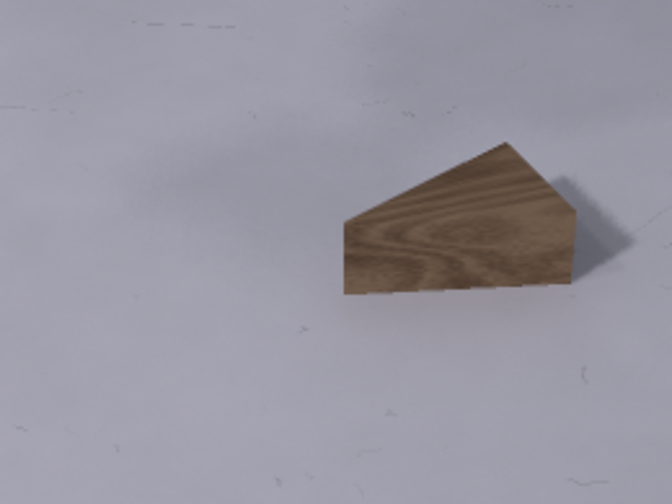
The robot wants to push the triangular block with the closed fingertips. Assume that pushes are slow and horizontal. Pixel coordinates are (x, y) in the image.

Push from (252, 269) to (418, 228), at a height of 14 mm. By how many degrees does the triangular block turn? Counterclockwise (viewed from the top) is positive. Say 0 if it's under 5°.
0
